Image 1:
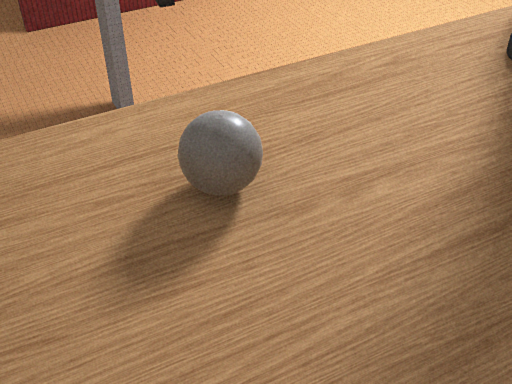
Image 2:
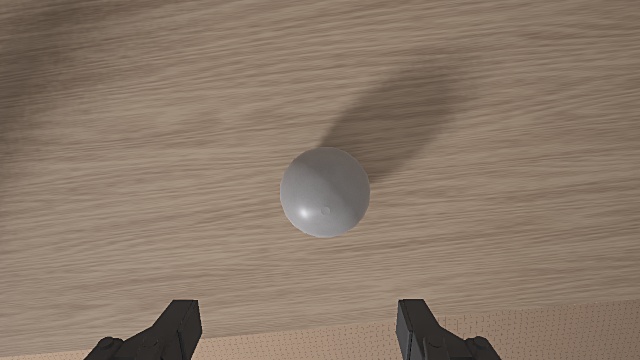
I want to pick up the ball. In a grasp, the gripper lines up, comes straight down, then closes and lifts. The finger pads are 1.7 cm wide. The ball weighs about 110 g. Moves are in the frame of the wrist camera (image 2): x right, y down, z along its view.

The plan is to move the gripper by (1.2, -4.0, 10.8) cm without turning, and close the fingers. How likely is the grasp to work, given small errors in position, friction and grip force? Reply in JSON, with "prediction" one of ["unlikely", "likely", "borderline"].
{"prediction": "borderline"}
